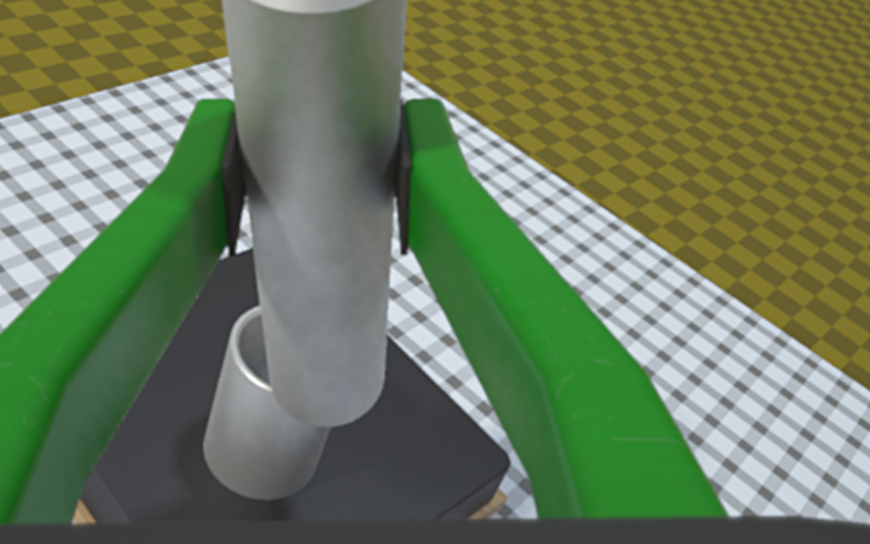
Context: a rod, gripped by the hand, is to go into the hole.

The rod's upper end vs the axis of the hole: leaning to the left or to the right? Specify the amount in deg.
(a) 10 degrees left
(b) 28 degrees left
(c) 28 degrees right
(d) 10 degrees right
a

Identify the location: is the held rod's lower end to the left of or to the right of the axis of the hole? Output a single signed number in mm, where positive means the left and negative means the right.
-10.1

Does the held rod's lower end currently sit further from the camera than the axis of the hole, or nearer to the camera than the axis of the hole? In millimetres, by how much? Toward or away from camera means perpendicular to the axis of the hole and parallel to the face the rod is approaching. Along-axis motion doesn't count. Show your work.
Tip at [327, 377], hole at [293, 346]
Gap along the axis ≈ 7.0 mm
Pushed straight in, it lands at [320, 397]
Its miss has a component of 39.4 px nearer to the camera
Scale that way ≈ 3.03 px/mm
Offset = 39.4 / 3.03 = 13.0 mm
Answer: Nearer, 13.0 mm

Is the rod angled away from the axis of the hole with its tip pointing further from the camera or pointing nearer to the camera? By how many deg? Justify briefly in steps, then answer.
If it were straight, the rod would be seen about 44° from end-on
It's seen about 28° from end-on
Its upper end leans 44 - 28 = 16° nearer to the camera, so its tip points further from the camera
Answer: Further, 16 degrees

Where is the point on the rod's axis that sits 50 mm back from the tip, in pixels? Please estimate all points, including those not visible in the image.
[323, 253]

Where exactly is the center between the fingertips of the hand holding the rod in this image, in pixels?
[320, 140]

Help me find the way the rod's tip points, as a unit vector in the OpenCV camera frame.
[-0.02, 0.65, 0.76]

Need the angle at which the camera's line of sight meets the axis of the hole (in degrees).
45 degrees
